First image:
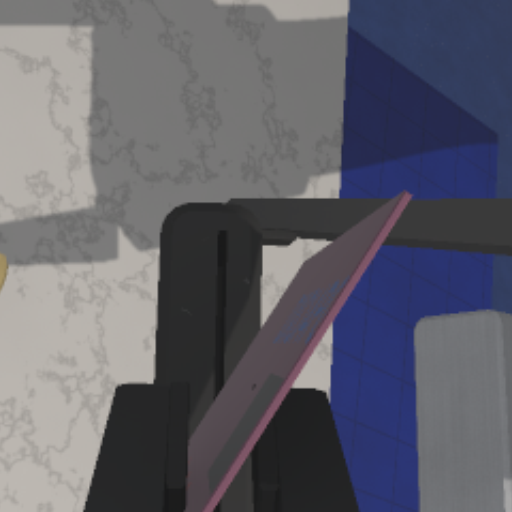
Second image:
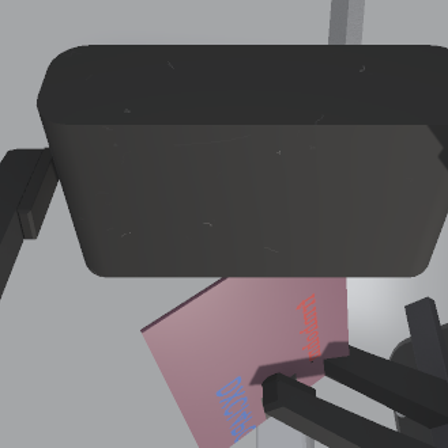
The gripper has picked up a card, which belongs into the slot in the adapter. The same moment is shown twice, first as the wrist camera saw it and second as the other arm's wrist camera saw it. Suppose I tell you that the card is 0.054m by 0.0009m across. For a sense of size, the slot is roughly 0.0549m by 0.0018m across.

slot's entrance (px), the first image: [219, 375]
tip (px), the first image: [225, 388]
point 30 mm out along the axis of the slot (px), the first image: [223, 357]
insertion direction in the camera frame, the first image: [-0.02, 0.28, 0.96]
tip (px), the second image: [248, 262]
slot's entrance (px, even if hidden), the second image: [237, 250]
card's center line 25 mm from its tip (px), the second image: [260, 315]
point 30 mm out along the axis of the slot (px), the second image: [237, 314]
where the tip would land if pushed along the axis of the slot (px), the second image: [248, 255]
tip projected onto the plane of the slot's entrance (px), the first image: [224, 389]
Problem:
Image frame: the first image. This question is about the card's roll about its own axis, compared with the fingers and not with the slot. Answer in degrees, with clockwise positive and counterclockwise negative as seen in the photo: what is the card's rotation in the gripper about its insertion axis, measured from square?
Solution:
+31.7°
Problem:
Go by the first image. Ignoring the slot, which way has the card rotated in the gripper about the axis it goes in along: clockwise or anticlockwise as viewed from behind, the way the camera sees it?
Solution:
clockwise
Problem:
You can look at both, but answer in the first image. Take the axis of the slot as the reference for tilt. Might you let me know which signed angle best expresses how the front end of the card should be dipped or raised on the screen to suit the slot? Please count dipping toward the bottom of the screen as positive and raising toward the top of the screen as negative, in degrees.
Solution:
+7.3°
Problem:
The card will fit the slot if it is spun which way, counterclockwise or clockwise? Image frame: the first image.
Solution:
counterclockwise
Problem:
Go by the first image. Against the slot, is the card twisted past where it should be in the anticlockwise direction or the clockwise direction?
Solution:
clockwise
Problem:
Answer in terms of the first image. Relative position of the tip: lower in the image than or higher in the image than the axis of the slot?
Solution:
lower
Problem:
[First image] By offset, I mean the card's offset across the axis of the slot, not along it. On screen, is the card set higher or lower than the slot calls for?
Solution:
lower
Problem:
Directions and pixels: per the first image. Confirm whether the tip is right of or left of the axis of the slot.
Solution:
right
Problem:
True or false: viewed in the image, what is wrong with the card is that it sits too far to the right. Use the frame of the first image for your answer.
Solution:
True
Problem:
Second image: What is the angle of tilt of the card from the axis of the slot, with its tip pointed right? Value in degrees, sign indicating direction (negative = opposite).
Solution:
-7.3
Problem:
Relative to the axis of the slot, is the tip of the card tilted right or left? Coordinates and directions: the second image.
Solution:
left
